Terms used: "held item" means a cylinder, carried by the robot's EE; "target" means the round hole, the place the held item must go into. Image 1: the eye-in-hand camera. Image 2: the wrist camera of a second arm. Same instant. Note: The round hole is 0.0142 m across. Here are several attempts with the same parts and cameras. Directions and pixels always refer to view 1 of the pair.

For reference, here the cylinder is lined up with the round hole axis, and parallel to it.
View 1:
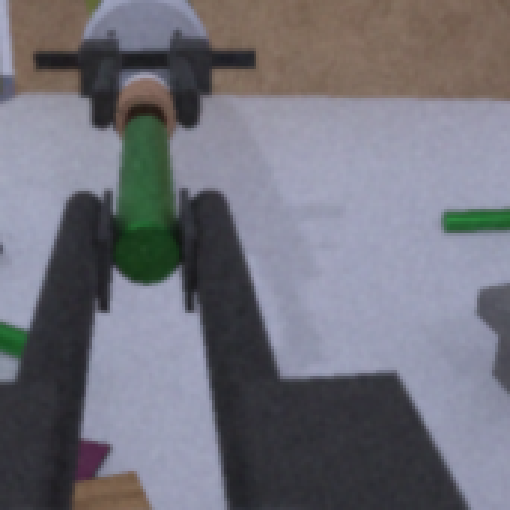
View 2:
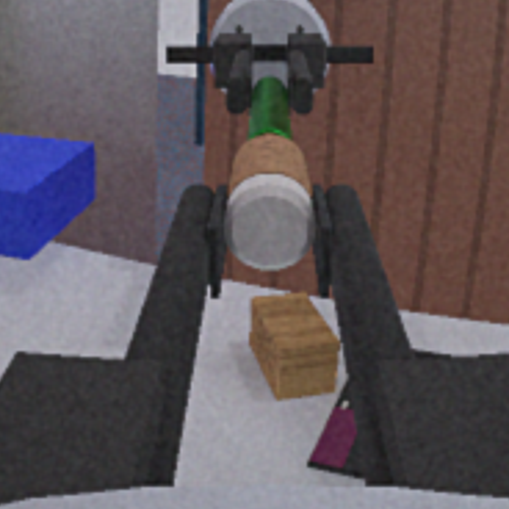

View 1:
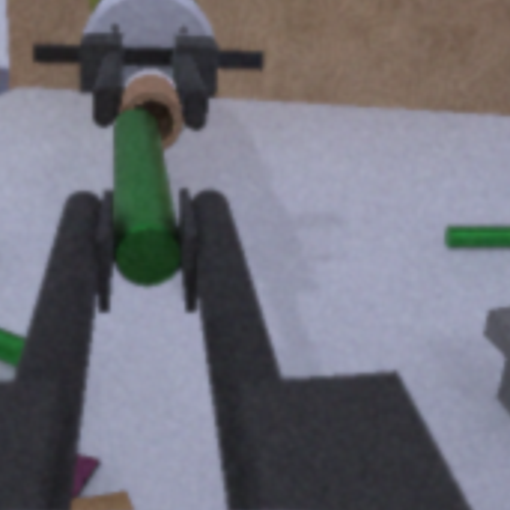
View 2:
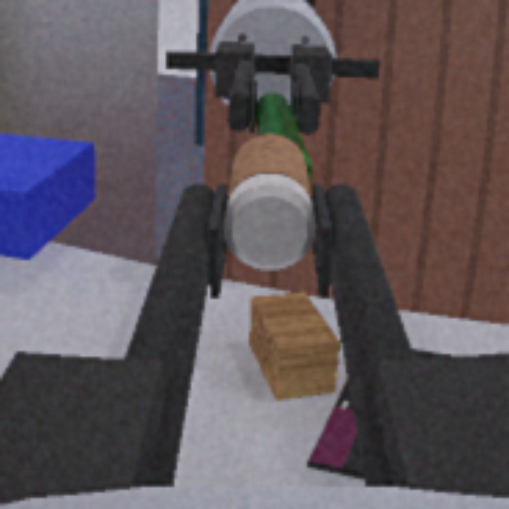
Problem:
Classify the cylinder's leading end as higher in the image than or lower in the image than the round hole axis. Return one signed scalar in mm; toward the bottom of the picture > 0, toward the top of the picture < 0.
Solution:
+1.3
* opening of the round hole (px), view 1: (151, 123)
